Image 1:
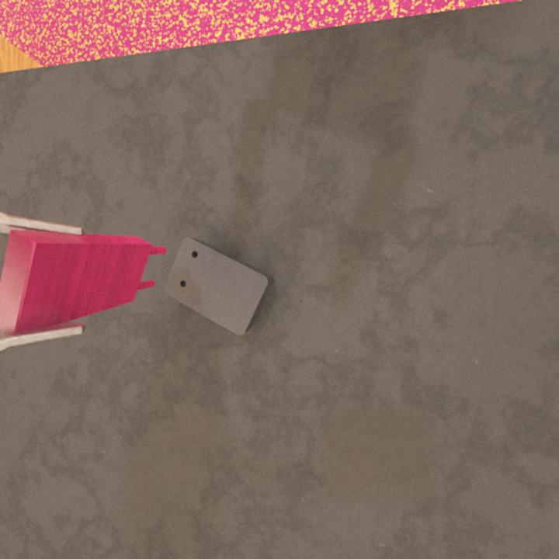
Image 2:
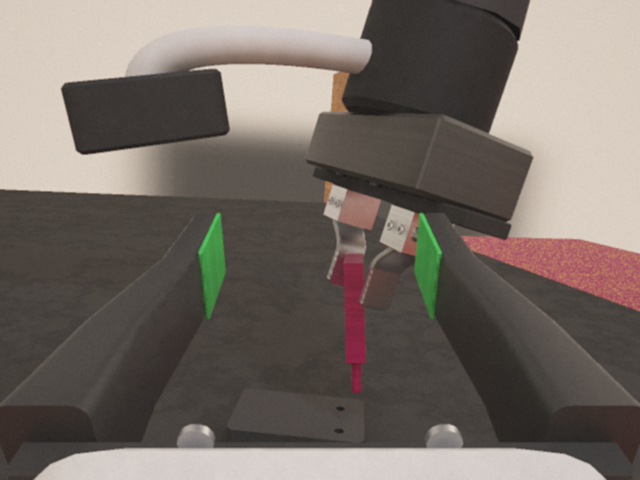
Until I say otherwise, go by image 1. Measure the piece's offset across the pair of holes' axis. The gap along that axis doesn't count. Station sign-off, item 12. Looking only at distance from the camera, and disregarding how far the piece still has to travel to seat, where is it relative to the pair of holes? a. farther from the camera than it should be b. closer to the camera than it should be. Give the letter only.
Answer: a
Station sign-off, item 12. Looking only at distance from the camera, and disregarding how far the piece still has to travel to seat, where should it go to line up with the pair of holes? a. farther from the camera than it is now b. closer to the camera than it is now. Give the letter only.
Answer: b
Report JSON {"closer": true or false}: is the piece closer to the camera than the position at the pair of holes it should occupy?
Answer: {"closer": false}
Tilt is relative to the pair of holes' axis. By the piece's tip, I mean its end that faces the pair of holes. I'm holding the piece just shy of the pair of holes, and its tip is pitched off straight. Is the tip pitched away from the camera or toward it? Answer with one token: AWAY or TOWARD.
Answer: AWAY
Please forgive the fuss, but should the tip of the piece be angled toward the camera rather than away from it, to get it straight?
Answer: Yes
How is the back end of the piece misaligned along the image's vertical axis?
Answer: Tilted down
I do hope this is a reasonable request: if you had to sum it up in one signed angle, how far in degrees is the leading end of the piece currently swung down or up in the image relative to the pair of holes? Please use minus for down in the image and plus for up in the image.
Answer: +6°
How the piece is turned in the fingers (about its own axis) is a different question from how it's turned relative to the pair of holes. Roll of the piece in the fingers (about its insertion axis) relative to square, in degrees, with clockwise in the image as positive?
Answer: 27°
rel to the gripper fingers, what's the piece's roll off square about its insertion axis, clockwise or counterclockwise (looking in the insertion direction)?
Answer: clockwise
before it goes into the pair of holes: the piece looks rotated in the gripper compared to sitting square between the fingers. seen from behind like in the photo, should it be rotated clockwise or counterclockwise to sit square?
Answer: counterclockwise
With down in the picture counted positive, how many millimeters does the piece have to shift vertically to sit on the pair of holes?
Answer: 1.4 mm
